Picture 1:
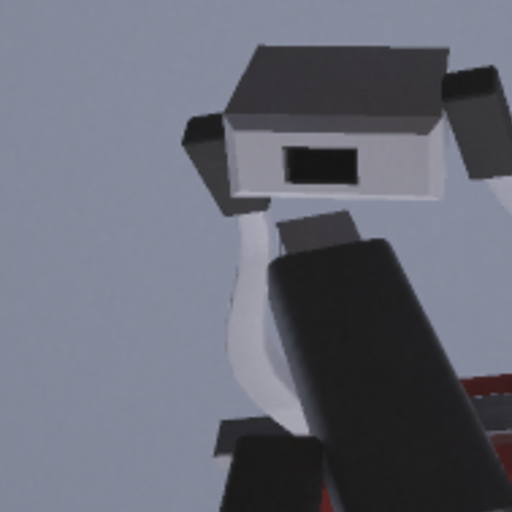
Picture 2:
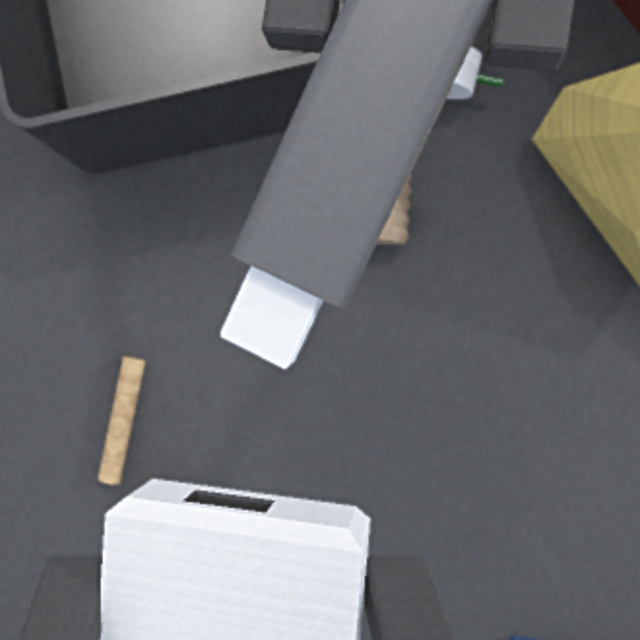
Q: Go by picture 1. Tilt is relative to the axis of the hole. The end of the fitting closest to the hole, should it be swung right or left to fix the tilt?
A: It should be swung right.
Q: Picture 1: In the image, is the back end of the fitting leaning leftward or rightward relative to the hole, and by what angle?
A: Rightward, 21°
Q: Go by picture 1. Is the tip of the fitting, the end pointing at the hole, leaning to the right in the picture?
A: No
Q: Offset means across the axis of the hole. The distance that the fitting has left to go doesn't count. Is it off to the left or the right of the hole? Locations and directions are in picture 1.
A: right
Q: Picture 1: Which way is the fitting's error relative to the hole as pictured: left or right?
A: Right
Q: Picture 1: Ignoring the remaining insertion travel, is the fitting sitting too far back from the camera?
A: No.
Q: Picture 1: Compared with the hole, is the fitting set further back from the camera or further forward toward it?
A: Further forward
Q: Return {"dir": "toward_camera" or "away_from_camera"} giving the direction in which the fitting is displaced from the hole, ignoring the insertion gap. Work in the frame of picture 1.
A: {"dir": "toward_camera"}
